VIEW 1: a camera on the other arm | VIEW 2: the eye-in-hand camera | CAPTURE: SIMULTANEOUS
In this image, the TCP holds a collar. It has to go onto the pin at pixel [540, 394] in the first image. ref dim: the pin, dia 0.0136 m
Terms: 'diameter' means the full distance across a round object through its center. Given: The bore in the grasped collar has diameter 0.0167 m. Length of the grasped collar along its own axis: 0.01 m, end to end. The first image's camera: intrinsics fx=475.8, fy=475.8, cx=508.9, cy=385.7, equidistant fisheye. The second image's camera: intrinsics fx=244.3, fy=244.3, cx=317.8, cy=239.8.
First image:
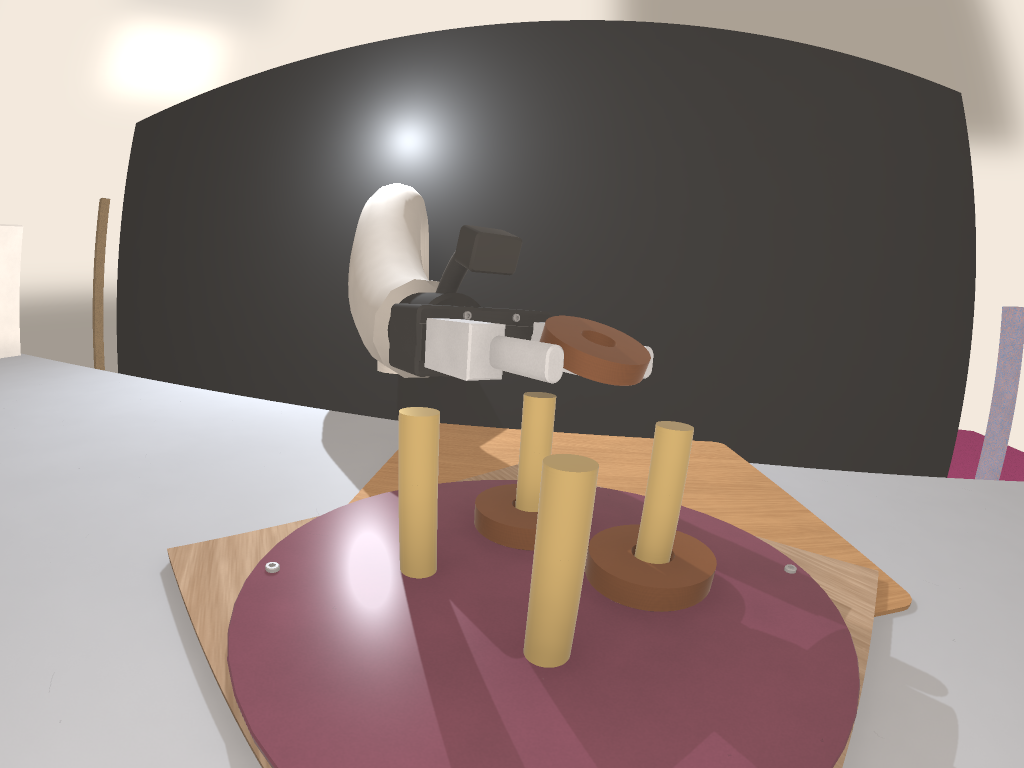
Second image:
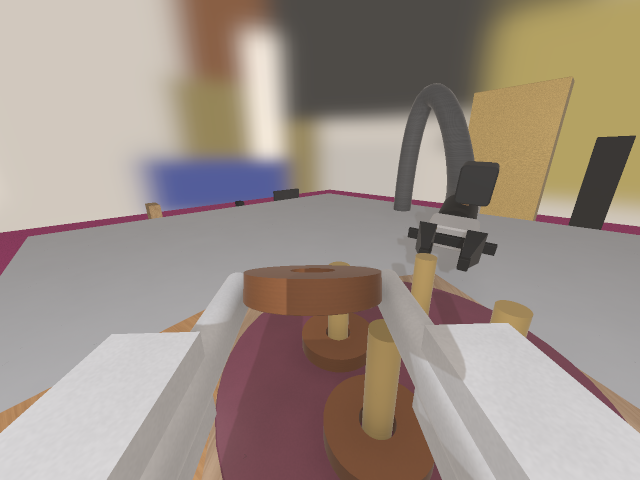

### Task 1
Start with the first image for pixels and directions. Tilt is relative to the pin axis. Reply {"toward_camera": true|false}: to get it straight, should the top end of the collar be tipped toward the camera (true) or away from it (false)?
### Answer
{"toward_camera": false}
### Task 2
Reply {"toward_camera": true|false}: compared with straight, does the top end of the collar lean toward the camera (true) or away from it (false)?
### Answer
{"toward_camera": true}
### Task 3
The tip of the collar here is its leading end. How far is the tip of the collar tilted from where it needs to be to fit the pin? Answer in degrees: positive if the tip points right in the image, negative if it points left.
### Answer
-13°
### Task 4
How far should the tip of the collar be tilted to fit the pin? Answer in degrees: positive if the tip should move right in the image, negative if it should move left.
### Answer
+13°
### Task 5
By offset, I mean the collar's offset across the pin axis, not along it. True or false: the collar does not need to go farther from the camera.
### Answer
True
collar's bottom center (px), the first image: (591, 358)
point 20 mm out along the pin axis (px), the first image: (543, 346)
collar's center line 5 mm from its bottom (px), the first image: (595, 348)
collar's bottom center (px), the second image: (313, 297)
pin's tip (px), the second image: (385, 330)
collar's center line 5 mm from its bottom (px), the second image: (312, 283)
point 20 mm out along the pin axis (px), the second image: (390, 284)
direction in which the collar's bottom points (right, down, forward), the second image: [0.01, 1.00, -0.03]
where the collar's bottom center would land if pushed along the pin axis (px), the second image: (313, 331)
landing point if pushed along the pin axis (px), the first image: (588, 391)
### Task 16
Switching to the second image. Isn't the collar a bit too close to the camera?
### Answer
Yes
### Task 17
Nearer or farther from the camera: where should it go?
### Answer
farther
